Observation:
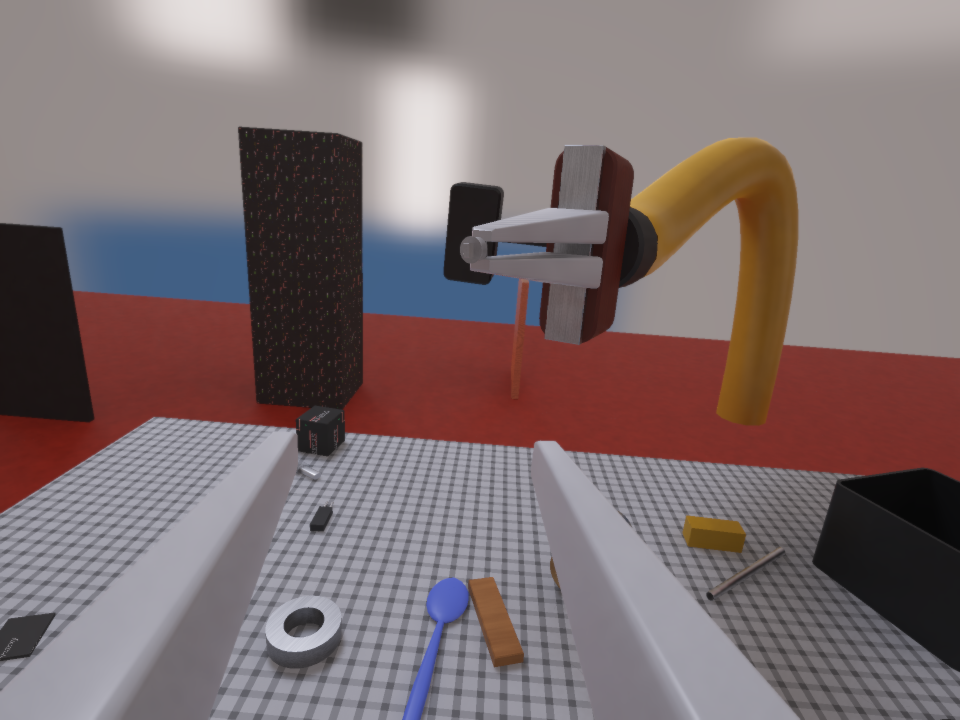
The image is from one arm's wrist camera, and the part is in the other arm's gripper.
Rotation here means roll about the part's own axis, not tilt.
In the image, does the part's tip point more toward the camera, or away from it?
toward

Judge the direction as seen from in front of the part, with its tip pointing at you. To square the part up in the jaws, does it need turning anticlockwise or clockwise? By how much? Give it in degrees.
6° clockwise
